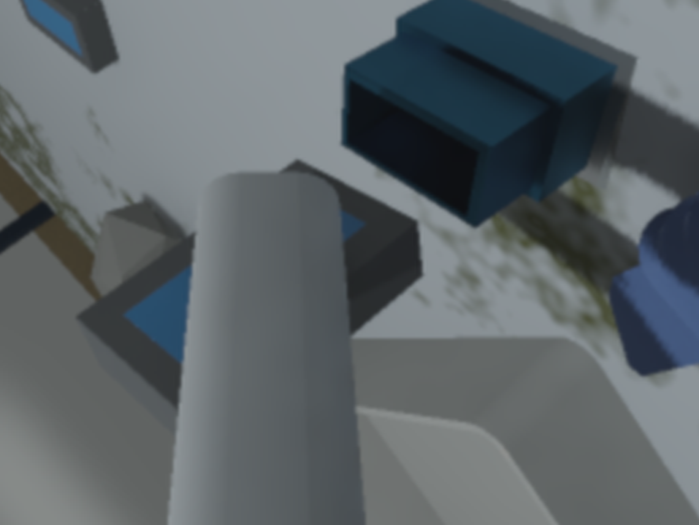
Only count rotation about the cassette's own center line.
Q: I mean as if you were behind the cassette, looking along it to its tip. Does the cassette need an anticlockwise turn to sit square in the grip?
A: no
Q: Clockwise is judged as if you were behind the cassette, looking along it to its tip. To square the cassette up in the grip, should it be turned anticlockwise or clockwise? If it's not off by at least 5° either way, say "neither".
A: clockwise
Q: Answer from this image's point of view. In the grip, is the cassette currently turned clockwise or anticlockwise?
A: anticlockwise
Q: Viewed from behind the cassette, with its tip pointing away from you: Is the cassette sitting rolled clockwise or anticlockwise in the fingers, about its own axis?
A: anticlockwise
